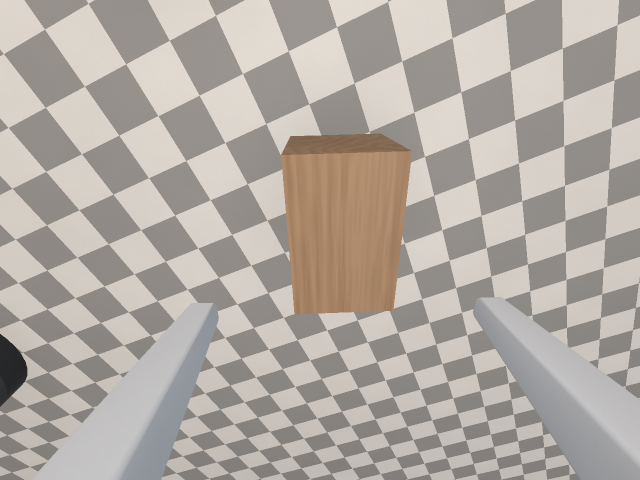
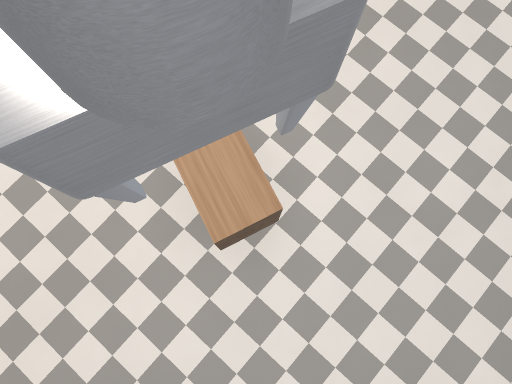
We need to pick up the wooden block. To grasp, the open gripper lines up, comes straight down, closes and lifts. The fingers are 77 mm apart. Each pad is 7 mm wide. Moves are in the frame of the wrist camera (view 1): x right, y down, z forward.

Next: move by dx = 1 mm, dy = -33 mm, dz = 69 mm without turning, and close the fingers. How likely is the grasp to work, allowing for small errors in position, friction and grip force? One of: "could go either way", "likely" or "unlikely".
likely

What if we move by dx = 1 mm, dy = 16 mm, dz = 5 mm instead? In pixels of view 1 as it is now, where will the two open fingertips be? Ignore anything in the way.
[226, 358] and [468, 352]
